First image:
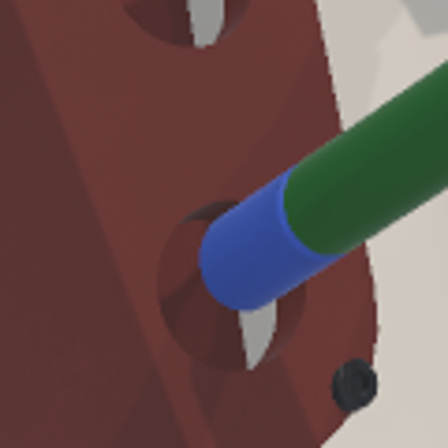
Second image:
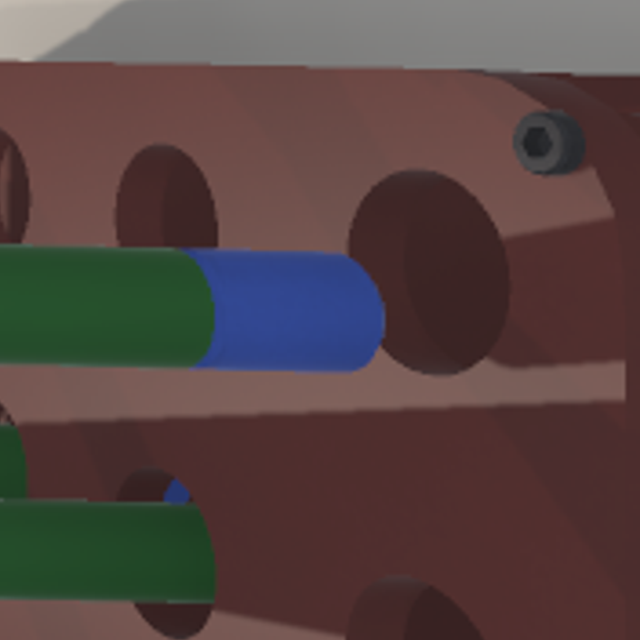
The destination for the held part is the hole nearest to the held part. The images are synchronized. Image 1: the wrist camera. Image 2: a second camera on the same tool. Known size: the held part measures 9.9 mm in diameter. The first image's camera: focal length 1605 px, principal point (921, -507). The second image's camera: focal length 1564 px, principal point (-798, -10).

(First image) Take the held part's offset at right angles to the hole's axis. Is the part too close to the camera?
Yes.
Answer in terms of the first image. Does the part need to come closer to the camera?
No.
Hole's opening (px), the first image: (234, 283)
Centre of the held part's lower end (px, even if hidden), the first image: (239, 263)
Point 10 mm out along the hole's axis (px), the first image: (292, 244)
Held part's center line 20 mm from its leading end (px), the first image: (362, 181)
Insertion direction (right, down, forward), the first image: [-0.75, 0.57, 0.35]
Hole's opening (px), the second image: (423, 271)
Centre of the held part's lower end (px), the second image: (348, 312)
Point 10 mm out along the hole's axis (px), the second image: (305, 268)
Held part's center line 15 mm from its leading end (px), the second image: (171, 307)
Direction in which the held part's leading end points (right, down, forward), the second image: [1.00, 0.03, 0.02]
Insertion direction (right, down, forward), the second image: [1.00, 0.03, 0.02]
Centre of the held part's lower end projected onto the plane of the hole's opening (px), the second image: (422, 314)
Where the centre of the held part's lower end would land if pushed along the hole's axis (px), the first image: (202, 288)
